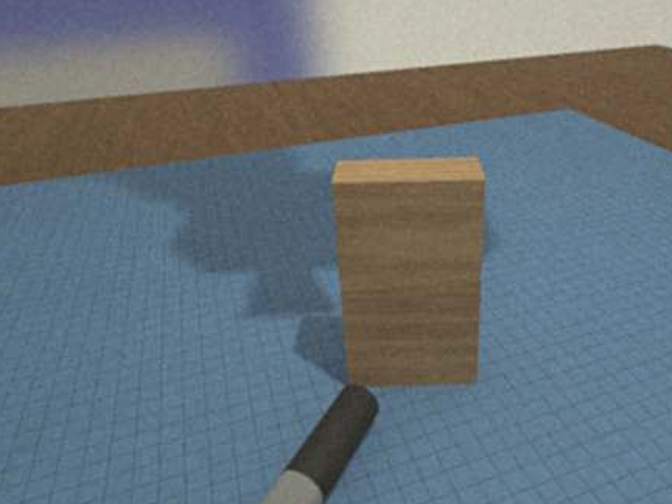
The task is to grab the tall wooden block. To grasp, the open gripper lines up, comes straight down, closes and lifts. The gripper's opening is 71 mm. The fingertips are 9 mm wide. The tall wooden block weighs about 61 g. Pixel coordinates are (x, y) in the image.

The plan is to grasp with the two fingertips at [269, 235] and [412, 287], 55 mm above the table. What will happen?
It slips out as the fingers close.
